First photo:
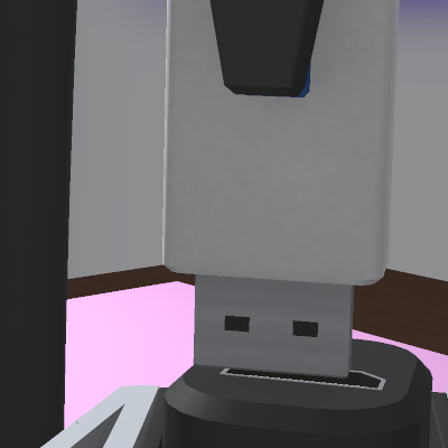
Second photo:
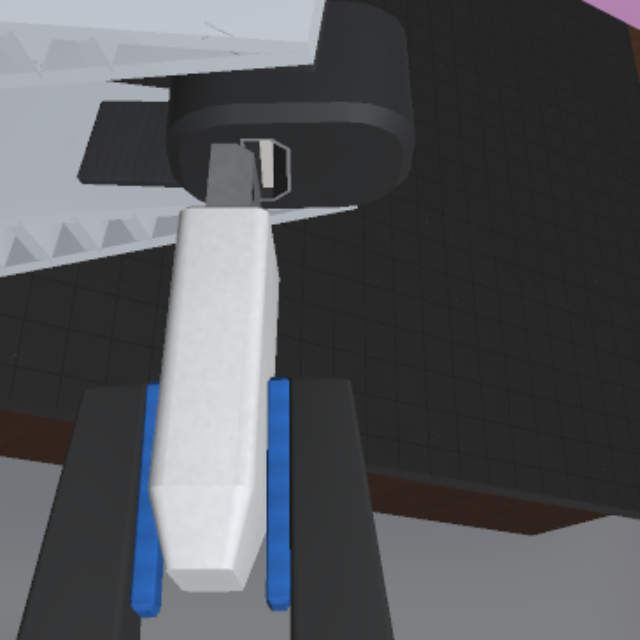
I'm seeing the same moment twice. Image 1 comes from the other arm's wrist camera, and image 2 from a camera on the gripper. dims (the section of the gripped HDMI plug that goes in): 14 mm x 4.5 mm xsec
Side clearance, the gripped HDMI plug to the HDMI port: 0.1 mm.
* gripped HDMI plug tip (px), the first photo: (273, 365)
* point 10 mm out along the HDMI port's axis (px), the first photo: (309, 269)
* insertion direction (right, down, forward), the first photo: [-0.04, 1.00, 0.07]

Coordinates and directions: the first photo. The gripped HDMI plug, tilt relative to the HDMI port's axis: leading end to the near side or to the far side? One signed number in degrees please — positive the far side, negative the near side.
3
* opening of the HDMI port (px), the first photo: (305, 374)
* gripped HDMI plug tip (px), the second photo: (238, 172)

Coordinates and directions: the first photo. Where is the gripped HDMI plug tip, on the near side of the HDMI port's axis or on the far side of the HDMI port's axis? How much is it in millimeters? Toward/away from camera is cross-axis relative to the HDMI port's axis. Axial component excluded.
2.8 mm to the near side

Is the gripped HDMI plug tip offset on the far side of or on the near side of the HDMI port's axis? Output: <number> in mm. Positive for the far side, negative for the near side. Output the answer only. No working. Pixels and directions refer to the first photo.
-2.8
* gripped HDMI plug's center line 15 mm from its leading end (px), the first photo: (279, 203)

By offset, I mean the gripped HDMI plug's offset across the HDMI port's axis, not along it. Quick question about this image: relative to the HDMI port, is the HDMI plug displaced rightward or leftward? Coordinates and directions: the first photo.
It's displaced leftward.
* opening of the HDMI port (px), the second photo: (266, 171)
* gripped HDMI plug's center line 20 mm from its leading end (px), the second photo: (225, 339)
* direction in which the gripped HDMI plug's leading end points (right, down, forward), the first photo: [-0.03, 0.99, 0.12]

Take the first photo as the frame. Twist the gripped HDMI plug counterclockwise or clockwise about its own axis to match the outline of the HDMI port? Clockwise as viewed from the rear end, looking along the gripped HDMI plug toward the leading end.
clockwise

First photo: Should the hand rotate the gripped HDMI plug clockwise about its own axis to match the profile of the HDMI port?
yes
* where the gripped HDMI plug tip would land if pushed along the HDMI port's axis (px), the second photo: (238, 161)
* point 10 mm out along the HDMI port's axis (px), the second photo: (266, 248)
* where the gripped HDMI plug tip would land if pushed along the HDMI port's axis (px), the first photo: (273, 381)

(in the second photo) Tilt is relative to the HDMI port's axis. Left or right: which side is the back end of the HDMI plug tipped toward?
Left

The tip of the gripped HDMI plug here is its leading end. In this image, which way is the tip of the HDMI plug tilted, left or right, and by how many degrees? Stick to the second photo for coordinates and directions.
Right, 3 degrees
